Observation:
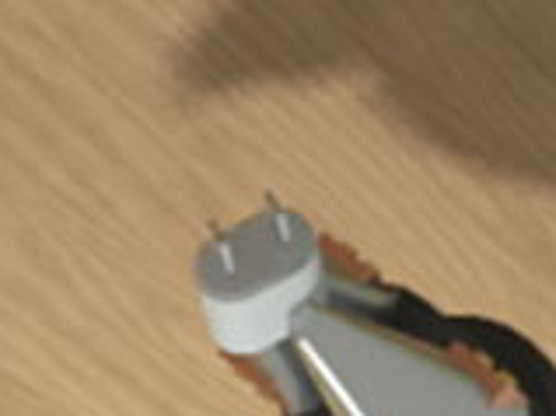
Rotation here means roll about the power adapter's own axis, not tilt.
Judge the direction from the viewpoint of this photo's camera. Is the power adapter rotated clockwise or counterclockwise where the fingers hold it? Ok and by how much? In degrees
16° clockwise
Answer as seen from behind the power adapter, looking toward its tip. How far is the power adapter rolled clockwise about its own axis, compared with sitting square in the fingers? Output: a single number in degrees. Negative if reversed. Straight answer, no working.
-16
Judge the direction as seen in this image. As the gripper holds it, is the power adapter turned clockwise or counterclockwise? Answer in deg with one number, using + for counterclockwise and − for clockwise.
-16
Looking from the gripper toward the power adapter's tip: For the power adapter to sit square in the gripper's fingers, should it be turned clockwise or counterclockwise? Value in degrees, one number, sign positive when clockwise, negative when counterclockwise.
16
